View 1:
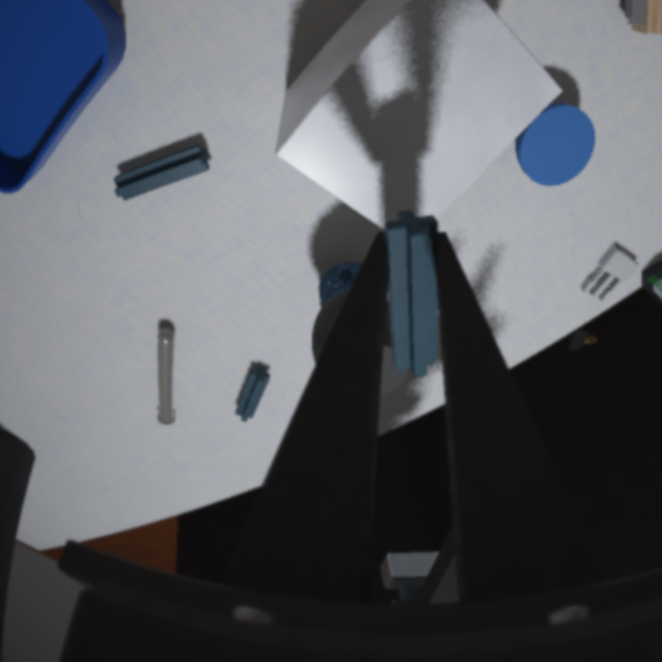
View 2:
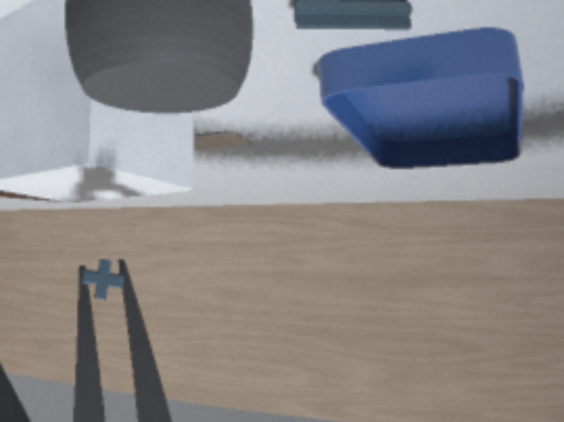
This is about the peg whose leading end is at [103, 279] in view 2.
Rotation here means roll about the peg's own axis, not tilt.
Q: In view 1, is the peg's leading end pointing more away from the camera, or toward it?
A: away
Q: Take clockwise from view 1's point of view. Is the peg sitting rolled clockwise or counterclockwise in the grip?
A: counterclockwise
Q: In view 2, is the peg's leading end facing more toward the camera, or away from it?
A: toward
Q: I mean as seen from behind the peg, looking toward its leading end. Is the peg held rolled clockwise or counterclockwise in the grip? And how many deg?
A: 17° counterclockwise
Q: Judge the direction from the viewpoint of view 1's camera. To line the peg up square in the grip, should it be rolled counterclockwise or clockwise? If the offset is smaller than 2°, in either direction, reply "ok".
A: clockwise
